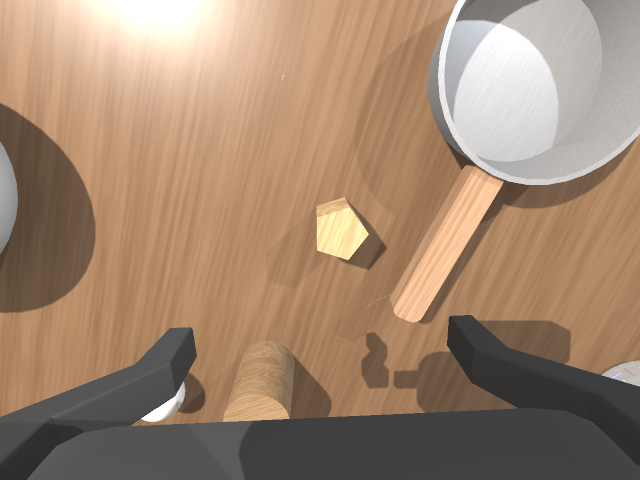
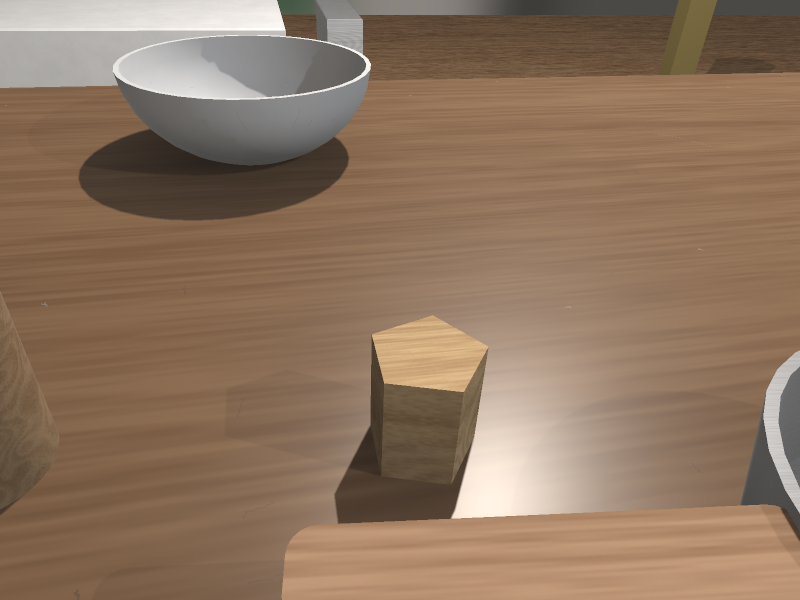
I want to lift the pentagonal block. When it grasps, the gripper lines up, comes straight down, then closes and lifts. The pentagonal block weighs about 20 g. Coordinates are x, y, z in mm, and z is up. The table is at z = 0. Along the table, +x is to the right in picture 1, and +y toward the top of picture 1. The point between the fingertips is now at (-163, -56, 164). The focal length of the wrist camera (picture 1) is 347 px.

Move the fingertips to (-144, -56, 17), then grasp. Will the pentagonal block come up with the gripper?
Yes.

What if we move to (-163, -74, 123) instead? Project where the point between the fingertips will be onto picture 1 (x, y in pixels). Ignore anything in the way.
(319, 322)

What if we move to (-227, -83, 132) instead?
(162, 354)

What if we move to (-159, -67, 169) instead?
(335, 379)
